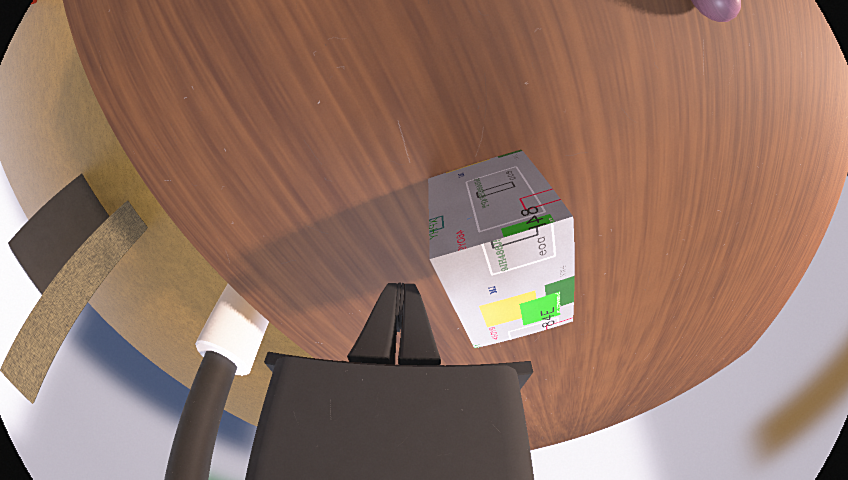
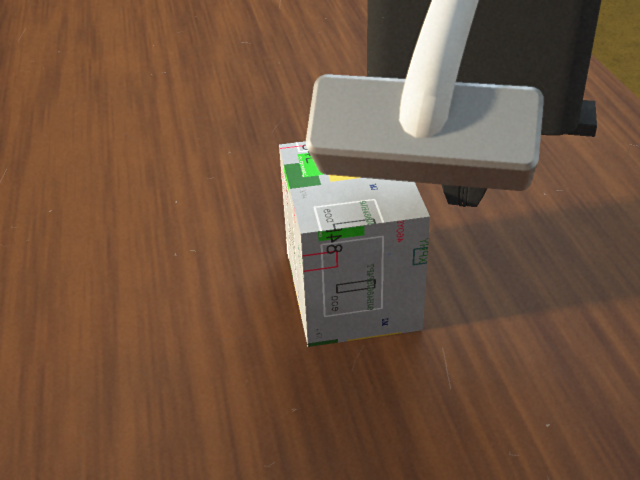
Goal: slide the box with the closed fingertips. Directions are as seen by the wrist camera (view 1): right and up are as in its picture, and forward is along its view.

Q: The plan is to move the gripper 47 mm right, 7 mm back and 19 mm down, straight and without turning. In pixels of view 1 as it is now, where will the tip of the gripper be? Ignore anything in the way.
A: [493, 328]

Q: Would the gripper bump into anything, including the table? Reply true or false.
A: true
